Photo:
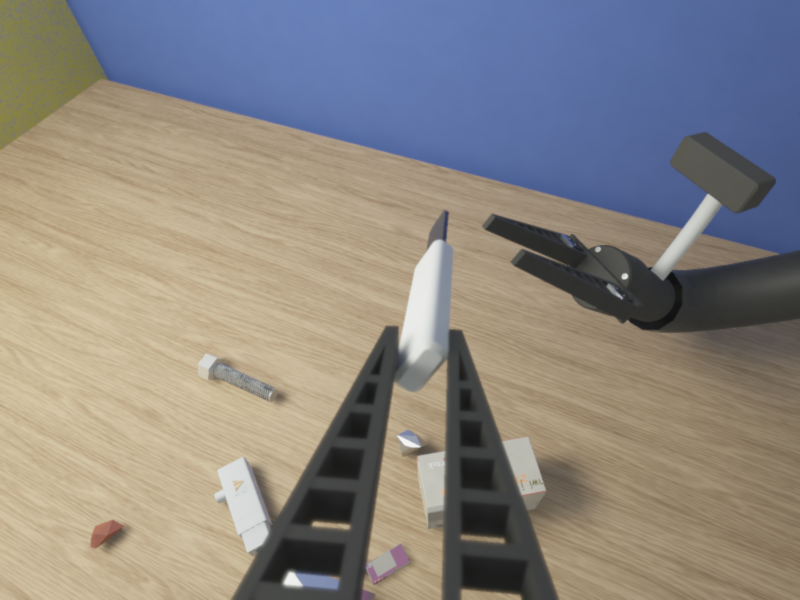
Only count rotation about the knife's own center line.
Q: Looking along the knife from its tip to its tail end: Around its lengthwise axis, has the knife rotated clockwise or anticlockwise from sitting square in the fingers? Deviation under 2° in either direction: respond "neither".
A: Anticlockwise
